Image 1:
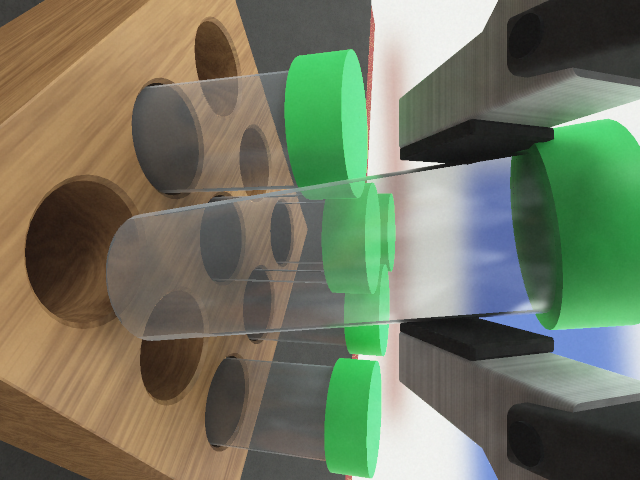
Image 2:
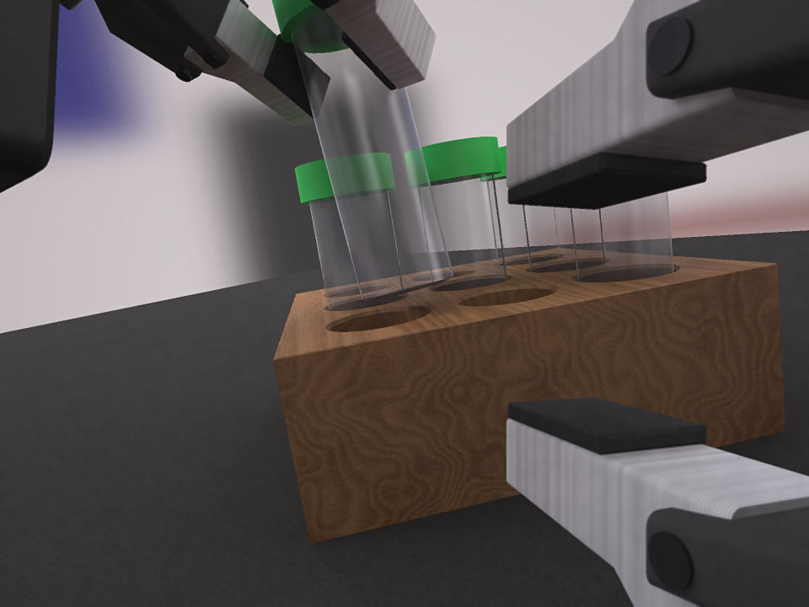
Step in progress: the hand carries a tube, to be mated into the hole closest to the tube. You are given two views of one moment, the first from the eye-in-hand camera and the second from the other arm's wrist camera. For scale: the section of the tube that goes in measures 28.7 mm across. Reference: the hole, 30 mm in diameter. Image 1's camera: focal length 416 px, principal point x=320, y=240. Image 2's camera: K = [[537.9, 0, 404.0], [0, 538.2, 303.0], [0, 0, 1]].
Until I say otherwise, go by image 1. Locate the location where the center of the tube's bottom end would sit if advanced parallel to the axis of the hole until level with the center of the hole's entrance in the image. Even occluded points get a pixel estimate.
x=125, y=275
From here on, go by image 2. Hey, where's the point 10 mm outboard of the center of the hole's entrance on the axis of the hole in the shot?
x=373, y=285
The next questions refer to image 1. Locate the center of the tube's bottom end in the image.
x=150, y=276
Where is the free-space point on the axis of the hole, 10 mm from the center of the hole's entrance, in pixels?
x=135, y=251
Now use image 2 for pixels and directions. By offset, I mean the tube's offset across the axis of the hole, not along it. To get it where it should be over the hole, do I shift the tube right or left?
left
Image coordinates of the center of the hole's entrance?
x=378, y=318
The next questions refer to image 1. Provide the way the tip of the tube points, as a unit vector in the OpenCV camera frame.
[-0.96, 0.12, 0.27]
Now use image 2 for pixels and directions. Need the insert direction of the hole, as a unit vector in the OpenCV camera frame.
[0.16, 0.98, 0.16]
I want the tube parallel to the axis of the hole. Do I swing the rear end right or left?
Right
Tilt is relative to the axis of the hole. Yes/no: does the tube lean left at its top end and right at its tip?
yes
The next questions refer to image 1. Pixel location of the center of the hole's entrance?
x=96, y=251
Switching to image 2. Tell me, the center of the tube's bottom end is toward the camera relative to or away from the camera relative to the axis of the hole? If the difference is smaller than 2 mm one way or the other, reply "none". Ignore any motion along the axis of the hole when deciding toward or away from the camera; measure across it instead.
Away
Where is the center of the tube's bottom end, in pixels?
x=408, y=289
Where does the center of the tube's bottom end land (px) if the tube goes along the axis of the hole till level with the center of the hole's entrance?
x=411, y=311
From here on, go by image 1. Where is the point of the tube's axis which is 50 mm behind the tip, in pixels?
x=365, y=251
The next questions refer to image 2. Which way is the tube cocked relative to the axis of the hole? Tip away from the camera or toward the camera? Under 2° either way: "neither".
Toward
